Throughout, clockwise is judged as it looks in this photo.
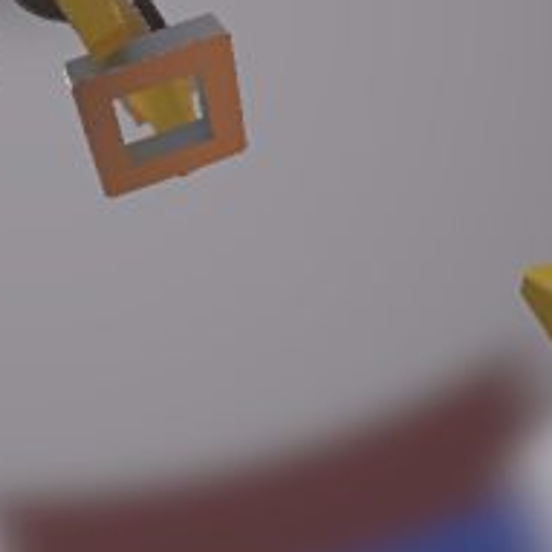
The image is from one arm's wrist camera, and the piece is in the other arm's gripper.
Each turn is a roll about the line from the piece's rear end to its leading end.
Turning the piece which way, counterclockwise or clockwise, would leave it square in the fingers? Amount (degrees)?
Counterclockwise, 16°
